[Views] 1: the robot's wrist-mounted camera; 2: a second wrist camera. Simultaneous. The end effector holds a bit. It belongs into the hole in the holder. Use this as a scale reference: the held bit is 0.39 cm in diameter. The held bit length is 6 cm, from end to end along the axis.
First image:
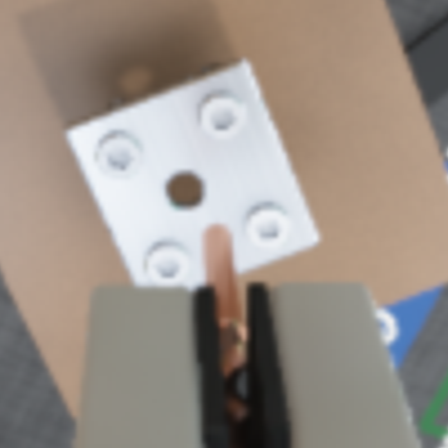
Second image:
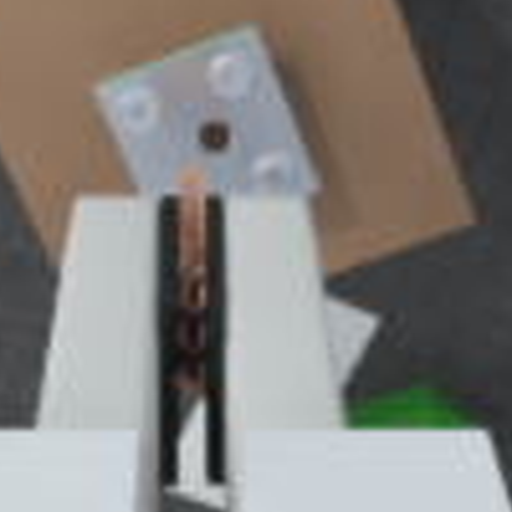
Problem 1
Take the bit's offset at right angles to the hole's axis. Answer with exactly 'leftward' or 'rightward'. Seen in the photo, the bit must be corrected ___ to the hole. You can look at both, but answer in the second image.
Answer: rightward
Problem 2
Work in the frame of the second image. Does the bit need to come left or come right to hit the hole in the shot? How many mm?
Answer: Right, 3.6 mm
